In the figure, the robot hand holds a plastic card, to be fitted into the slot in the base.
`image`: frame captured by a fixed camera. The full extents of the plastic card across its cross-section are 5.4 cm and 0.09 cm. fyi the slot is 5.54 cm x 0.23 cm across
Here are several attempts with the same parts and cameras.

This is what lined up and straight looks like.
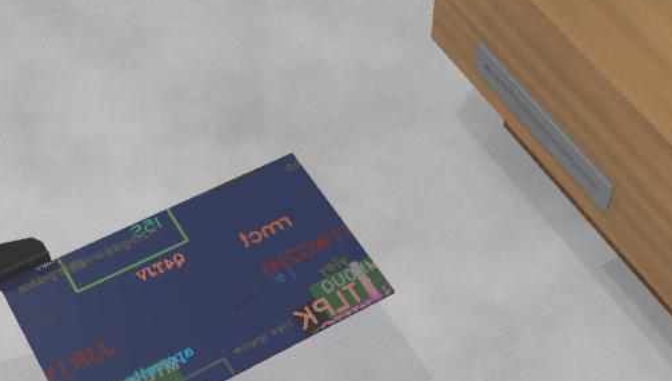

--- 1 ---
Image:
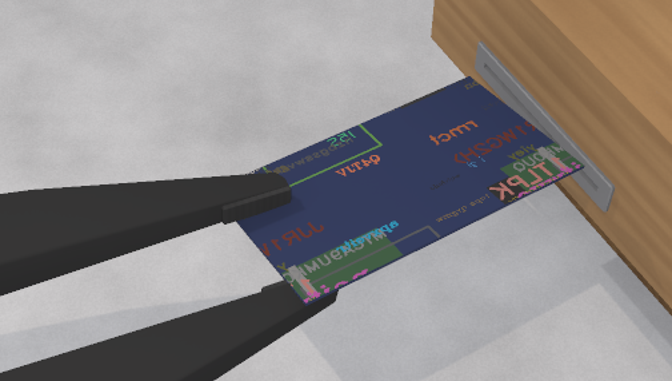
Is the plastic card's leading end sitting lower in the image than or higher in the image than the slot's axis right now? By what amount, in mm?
Higher, 3.2 mm

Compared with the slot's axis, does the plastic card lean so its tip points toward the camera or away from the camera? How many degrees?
0°

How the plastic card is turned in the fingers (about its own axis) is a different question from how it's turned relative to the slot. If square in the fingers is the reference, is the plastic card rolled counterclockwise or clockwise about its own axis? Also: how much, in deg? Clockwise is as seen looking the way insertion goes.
Counterclockwise, 14°
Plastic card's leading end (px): (524, 119)
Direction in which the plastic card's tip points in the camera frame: [0.84, -0.40, 0.37]

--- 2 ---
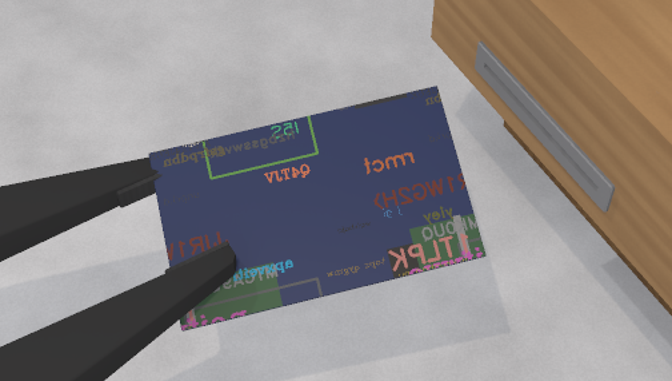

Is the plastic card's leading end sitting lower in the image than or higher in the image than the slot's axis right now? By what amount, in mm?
Lower, 1.7 mm

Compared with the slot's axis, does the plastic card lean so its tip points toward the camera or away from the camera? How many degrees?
Toward, 17°

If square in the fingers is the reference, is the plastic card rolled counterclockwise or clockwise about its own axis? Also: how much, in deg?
Clockwise, 12°
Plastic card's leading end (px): (461, 168)
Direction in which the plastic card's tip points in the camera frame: [0.97, -0.23, 0.08]

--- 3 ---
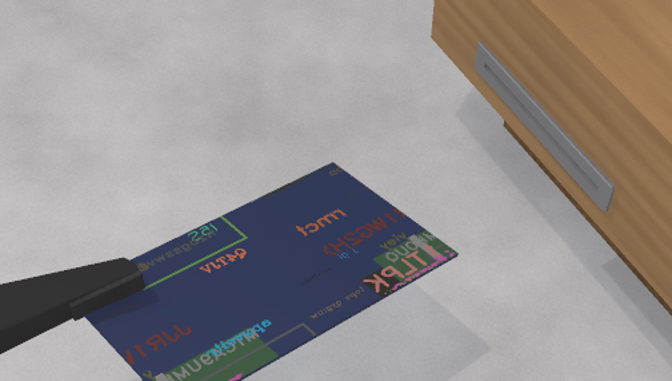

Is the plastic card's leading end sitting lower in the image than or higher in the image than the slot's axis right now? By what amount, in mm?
Lower, 2.8 mm

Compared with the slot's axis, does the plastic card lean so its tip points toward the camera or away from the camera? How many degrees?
Away, 10°

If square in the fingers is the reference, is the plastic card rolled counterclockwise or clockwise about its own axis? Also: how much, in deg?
Counterclockwise, 15°
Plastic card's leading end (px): (393, 206)
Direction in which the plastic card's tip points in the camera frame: [0.76, -0.40, 0.52]

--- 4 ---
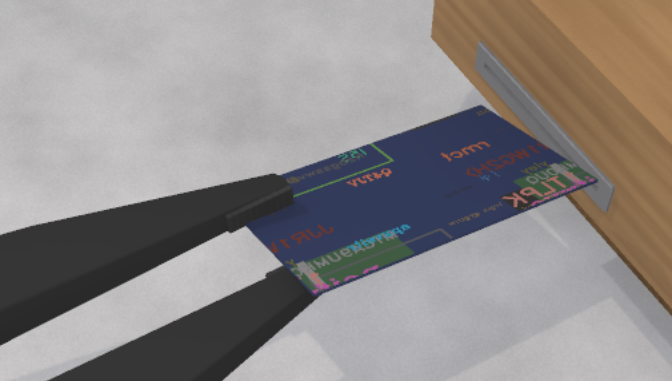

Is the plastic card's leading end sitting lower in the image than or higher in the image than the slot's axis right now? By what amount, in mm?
Lower, 3.9 mm

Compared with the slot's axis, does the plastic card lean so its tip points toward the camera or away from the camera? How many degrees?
Away, 4°

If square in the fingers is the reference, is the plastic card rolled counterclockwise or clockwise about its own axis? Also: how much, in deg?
Counterclockwise, 19°
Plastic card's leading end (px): (536, 140)
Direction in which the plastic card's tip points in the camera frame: [0.84, -0.32, 0.43]

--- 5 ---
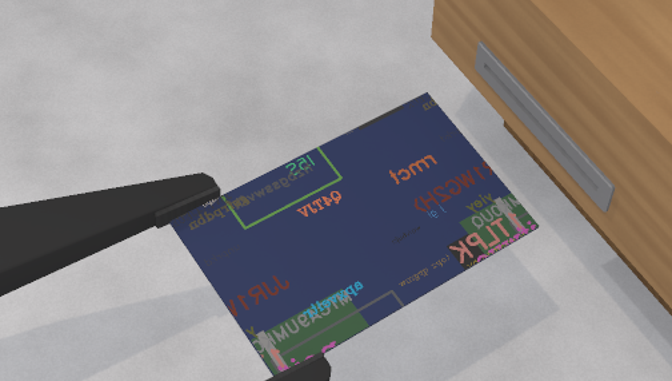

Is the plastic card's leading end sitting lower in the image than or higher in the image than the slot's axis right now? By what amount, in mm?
Lower, 1.4 mm

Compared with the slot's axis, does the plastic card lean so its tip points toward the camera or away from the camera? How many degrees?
Away, 2°

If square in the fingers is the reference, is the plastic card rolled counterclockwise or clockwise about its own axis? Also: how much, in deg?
0°
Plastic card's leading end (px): (481, 157)
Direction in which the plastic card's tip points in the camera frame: [0.81, -0.44, 0.39]

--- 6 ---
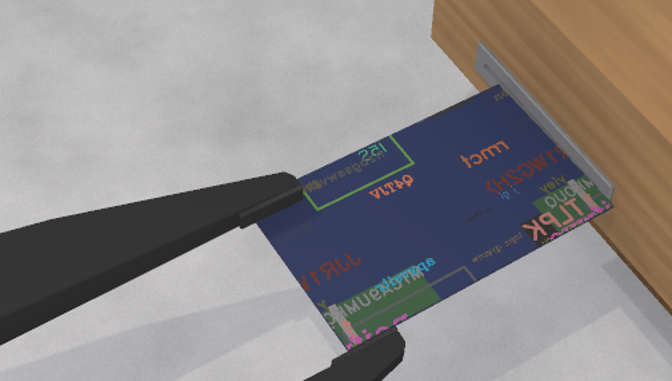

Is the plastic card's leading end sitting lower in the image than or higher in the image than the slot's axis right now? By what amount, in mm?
Lower, 6.7 mm

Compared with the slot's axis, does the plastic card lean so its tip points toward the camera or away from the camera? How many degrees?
0°

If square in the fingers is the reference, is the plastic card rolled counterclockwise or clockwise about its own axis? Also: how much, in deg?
Counterclockwise, 8°
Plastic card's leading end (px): (554, 143)
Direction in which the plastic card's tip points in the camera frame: [0.83, -0.41, 0.37]

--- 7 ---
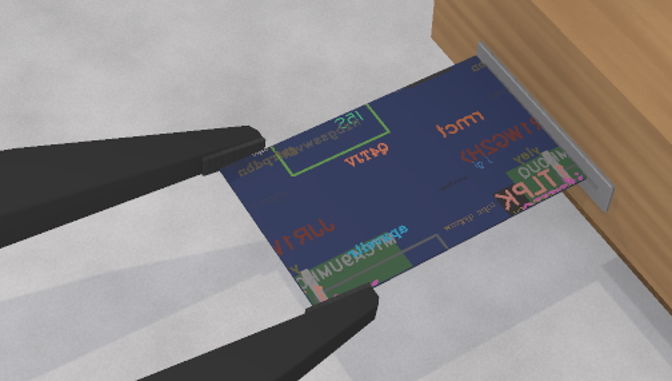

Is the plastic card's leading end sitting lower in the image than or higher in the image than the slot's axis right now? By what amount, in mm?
Higher, 3.8 mm

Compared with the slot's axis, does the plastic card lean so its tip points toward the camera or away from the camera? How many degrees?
0°

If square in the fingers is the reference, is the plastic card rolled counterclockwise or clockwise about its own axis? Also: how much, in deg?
0°
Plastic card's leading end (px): (529, 114)
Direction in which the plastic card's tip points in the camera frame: [0.84, -0.41, 0.37]
